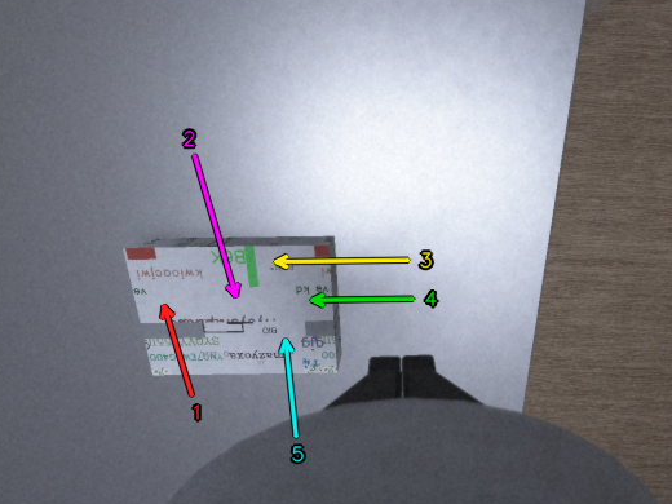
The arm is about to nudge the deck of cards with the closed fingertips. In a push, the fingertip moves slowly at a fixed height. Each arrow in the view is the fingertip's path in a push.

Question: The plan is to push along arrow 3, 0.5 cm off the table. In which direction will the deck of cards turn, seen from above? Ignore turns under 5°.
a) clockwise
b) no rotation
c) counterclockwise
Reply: c
